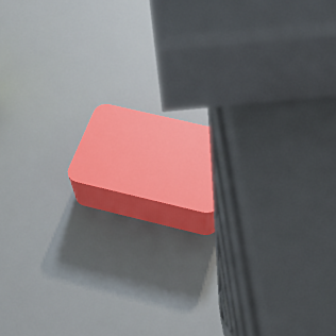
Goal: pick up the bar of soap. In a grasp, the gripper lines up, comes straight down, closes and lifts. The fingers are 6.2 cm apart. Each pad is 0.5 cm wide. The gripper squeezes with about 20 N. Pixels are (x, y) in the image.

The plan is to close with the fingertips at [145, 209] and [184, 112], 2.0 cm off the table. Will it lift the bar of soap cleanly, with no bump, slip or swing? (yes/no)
yes
